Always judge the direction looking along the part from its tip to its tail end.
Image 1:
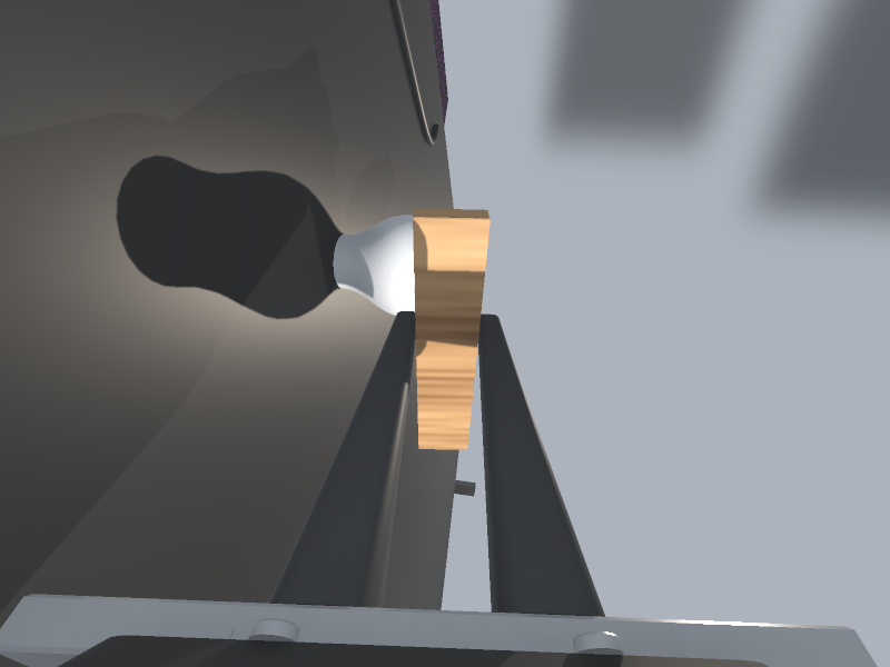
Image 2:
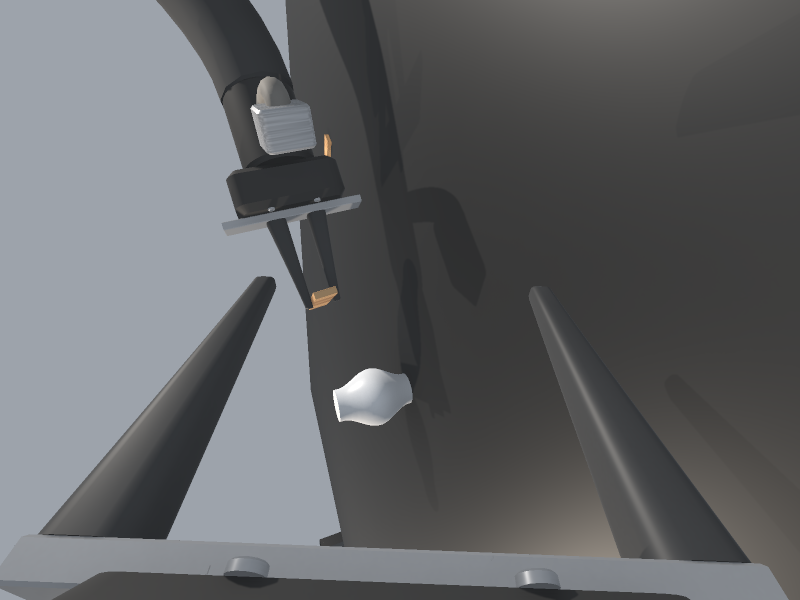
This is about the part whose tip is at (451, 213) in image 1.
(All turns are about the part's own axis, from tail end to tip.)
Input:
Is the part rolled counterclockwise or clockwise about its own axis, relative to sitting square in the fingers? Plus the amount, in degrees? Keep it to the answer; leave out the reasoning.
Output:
Counterclockwise, 2 degrees
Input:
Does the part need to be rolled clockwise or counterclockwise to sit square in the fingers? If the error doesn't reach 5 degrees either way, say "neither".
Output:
neither
